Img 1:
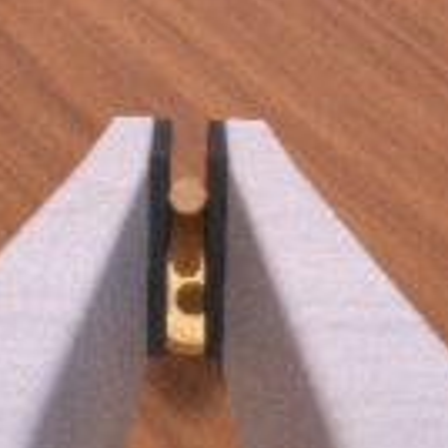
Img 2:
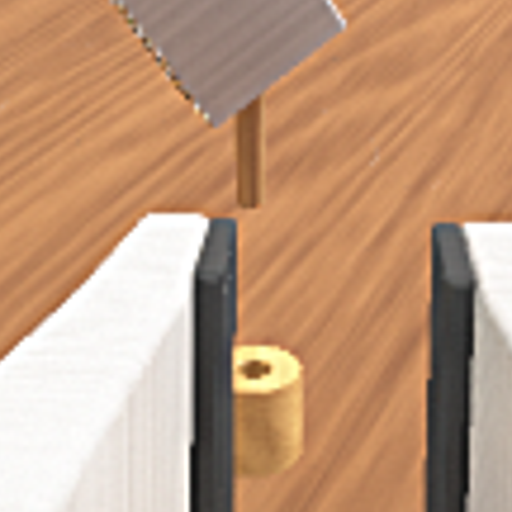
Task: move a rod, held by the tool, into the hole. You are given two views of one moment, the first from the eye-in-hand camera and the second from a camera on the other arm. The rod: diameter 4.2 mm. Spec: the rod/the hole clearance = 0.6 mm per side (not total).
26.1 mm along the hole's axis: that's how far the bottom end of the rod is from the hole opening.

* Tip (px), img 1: [186, 263]
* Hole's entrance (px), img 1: [192, 299]
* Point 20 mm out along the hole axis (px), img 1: [194, 274]
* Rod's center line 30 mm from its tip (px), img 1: [187, 206]
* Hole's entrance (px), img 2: [253, 368]
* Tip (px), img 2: [250, 203]
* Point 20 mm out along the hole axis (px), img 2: [252, 245]
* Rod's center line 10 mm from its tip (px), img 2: [250, 138]
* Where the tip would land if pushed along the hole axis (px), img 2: [252, 364]
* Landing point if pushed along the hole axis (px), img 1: [185, 297]

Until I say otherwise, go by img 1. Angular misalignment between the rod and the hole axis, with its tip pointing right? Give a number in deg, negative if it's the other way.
0
